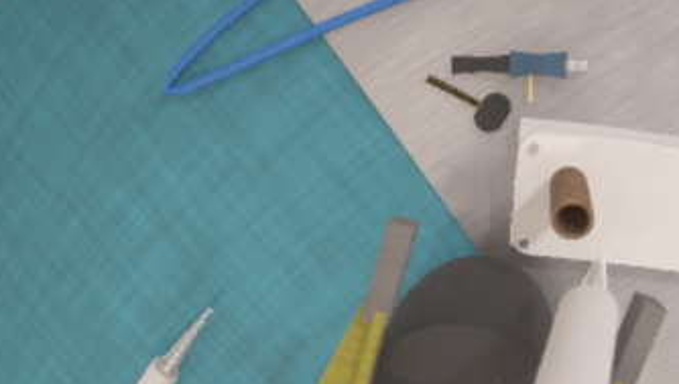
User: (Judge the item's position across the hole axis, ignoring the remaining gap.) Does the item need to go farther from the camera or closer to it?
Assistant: Closer to the camera, by 12 mm.
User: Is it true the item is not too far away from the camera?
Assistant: No
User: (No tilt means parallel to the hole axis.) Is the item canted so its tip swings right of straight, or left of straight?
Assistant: Right
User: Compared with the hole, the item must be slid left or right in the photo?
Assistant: Left
